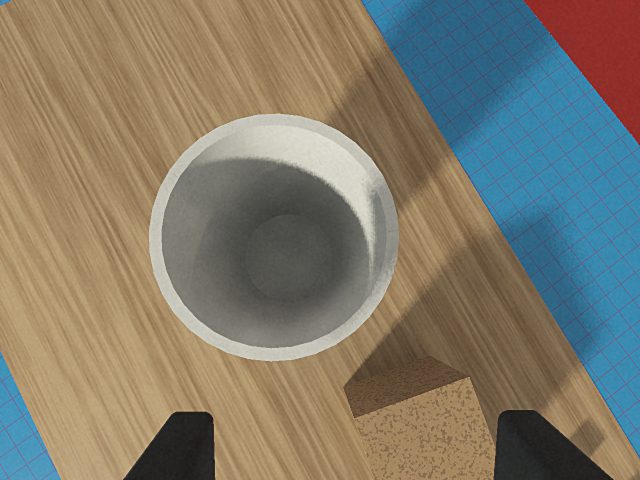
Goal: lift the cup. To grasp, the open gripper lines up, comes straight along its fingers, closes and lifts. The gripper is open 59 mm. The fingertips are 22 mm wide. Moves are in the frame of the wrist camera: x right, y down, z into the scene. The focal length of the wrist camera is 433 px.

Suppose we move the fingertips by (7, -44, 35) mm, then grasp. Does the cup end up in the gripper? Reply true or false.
true

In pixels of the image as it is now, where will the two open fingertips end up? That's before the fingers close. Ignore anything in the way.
(269, 246) and (472, 247)

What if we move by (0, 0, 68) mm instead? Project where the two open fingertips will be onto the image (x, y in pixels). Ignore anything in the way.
(260, 365) and (420, 365)

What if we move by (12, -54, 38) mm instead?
(287, 213) and (485, 215)

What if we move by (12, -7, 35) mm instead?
(285, 374) and (487, 374)
